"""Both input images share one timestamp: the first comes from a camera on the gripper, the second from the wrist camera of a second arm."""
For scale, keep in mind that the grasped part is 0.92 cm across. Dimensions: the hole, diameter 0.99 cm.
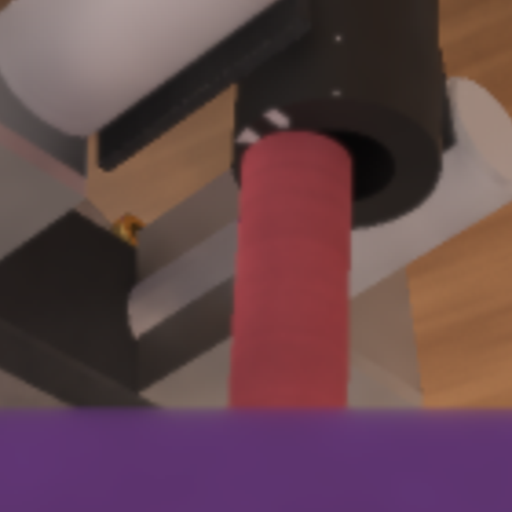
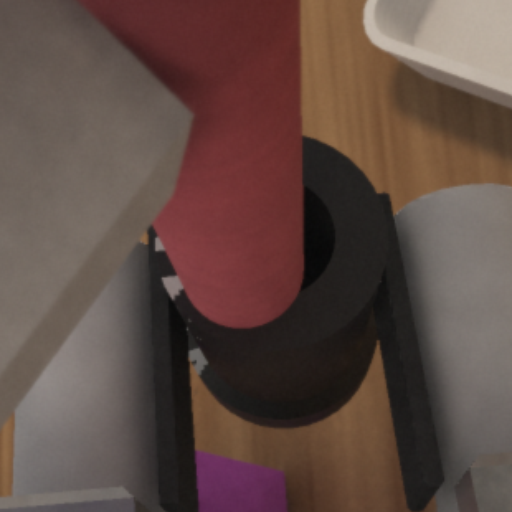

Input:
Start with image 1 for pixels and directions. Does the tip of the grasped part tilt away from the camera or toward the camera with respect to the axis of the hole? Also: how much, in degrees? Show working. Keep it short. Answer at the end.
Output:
Tip at (297,166)
20 mm back along its center line: (289,367)
If it were straight, that would be at (289,368)
The difference has a component of 0.2 px toward the camera
At about 6.82 px/mm, that's 0.2 / 6.82 = 0.0 mm
Its tail end leans asin(0.0 / 20) = 0° that way
Answer: 0°

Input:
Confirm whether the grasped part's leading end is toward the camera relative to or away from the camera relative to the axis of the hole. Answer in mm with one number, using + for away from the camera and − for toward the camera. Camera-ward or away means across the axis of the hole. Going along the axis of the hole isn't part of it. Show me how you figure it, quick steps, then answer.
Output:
Image 1: tip at (297,166), hole at (336,167)
Image 2: tip at (242,268), hole at (269,236)
Let g be the gap along the axis, d the offset away from image 1's camera, and s the offset to the right in image 1
s ≈ -3.3 mm
In image 1 it looks 0.0 mm out along the axis: 0.78 g + 0.62 d + 0.01 s = 0.0
In image 2 it looks -2.2 mm out along the axis: 0.33 g - 0.64 d + 0.69 s = -2.2
Solving: g = 0.1 mm, d = -0.1 mm
Answer: -0.1
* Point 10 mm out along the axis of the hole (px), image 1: (334,264)
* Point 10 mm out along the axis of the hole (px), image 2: (263,185)
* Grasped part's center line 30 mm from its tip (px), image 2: (191,60)
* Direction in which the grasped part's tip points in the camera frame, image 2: [0.13, 0.32, 0.94]
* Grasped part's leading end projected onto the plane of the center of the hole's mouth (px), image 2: (242,269)
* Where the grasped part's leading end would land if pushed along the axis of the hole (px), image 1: (297,165)

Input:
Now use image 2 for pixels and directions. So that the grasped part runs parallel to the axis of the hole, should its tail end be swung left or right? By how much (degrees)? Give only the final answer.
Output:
0°
